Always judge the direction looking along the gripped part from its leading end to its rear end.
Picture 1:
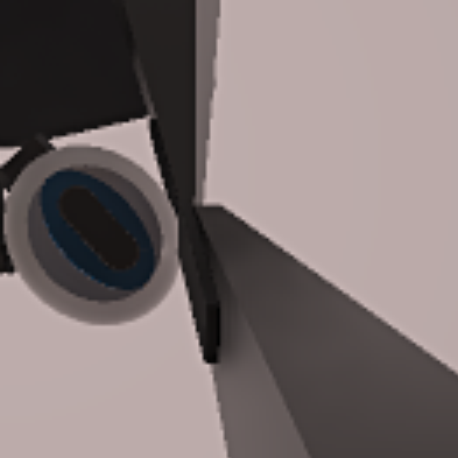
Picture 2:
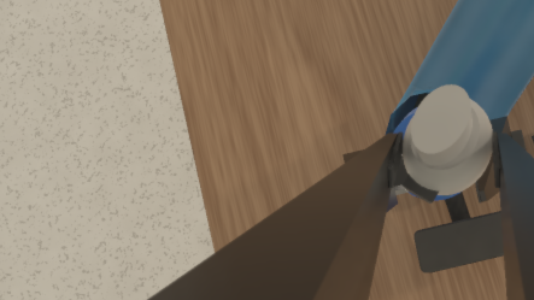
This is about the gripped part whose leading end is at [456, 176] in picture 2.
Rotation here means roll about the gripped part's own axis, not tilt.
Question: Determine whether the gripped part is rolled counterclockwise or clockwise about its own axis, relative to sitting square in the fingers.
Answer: counterclockwise

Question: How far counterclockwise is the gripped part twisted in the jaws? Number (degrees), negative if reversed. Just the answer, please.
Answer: 30
